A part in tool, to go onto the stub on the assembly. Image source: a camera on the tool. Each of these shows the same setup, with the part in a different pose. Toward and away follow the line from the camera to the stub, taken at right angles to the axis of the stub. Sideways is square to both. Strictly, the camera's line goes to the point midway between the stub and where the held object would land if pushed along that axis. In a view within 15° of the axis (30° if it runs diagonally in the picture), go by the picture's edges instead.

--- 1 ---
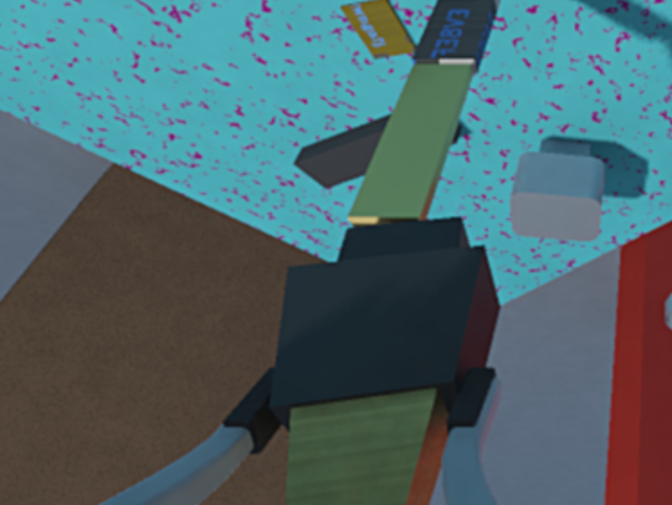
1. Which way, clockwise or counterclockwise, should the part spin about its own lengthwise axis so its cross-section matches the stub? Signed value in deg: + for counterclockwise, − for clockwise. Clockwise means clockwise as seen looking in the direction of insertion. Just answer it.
1
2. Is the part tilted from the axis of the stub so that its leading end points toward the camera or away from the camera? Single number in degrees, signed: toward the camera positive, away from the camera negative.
-11
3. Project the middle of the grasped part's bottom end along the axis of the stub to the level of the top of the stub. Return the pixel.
(416, 224)

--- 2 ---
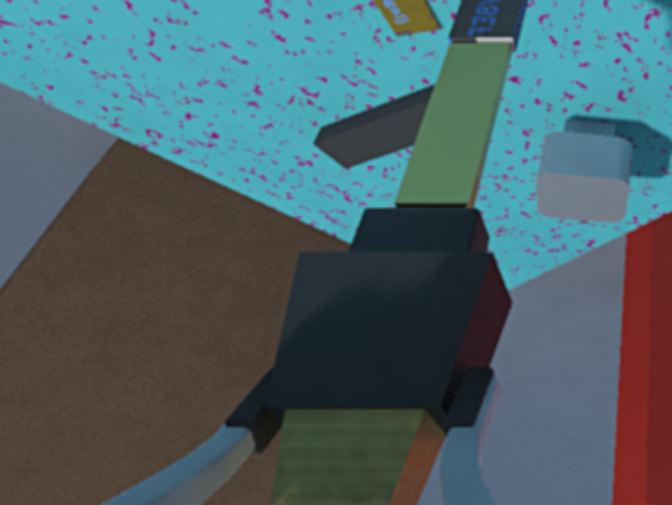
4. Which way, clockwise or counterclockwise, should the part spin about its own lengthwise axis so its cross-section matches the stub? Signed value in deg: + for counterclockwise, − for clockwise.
0
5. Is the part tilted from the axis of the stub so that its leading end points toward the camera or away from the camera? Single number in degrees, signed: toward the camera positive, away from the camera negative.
0
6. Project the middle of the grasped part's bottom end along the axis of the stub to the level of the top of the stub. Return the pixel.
(432, 211)

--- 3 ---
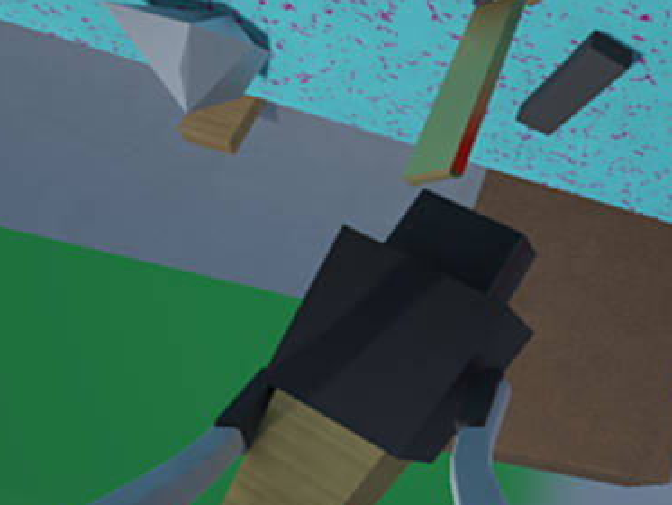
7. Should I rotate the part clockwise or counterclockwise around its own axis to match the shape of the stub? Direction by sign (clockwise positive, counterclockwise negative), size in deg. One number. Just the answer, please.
-29
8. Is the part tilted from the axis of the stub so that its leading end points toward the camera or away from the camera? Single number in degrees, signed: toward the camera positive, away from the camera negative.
11
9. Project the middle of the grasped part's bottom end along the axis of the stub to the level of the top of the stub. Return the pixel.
(498, 171)

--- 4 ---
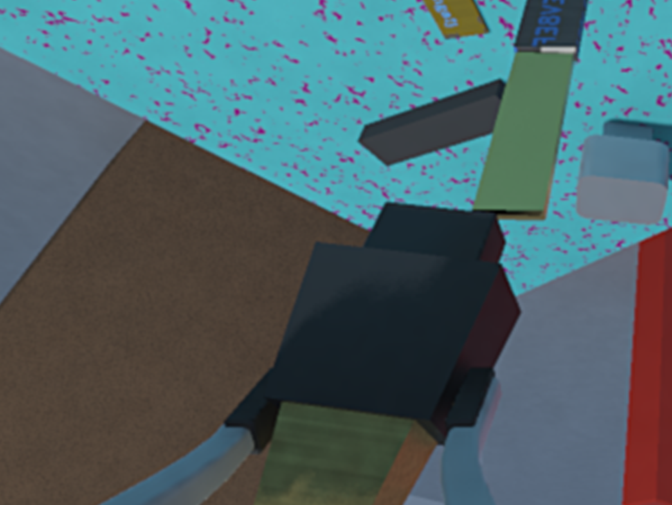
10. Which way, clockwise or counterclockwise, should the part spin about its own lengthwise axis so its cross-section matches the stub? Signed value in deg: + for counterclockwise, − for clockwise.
0
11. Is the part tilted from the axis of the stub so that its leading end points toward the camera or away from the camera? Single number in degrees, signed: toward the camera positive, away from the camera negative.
3
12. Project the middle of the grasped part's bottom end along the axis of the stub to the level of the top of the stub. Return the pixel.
(454, 199)

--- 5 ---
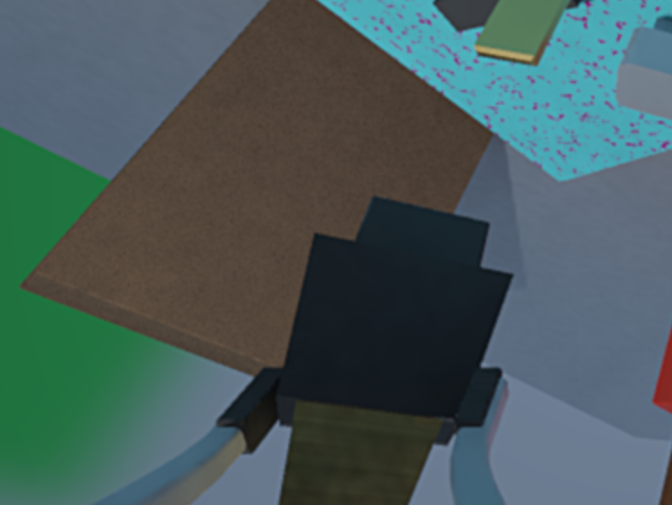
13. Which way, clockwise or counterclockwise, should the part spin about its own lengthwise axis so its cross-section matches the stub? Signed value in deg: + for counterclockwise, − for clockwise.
23
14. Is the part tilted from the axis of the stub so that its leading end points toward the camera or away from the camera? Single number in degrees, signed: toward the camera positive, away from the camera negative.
-13
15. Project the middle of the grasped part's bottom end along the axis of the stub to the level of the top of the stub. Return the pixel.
(510, 67)

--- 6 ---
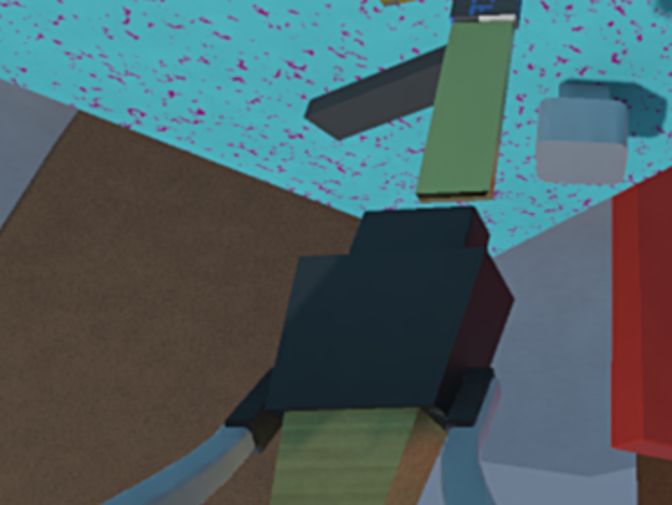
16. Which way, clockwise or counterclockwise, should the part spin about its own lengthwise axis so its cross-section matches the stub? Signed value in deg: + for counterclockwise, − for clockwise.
-5
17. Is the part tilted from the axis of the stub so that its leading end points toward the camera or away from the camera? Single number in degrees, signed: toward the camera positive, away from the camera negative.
-4
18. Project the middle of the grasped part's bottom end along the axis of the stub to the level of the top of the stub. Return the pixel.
(433, 199)

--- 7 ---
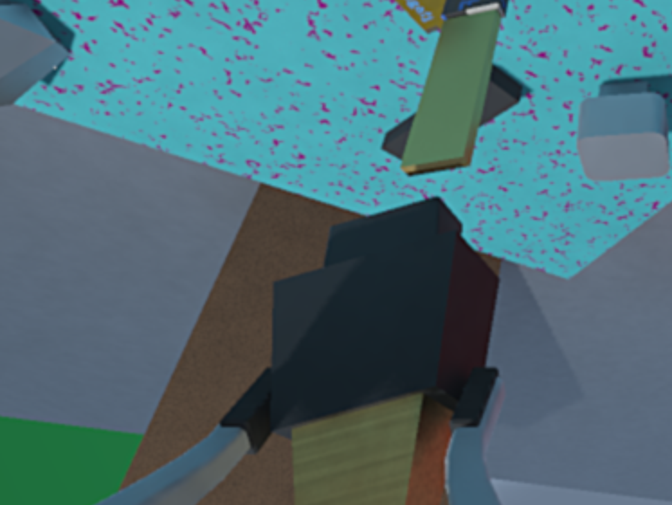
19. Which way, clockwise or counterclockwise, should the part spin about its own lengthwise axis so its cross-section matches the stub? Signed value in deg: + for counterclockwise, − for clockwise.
1
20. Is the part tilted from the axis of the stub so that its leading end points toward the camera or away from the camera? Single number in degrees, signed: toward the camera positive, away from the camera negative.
-5
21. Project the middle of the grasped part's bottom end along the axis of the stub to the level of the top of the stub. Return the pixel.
(416, 160)

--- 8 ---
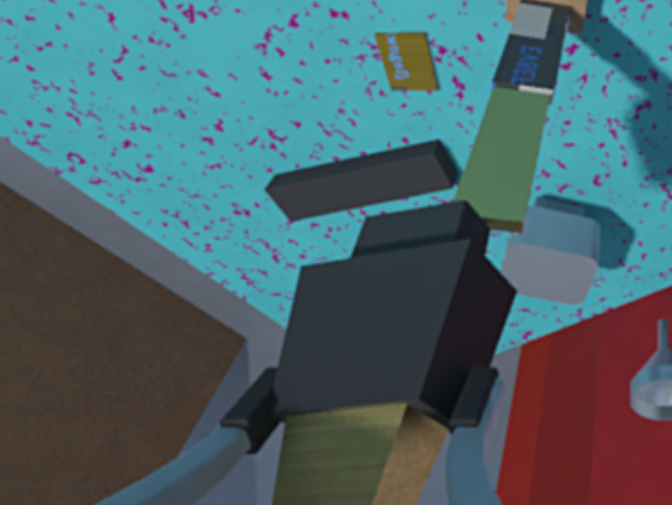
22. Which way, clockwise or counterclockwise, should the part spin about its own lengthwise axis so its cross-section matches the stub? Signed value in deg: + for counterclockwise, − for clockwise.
-26
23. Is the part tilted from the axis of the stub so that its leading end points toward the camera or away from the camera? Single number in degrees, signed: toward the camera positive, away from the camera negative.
12
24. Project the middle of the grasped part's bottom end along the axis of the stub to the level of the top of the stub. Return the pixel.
(432, 213)
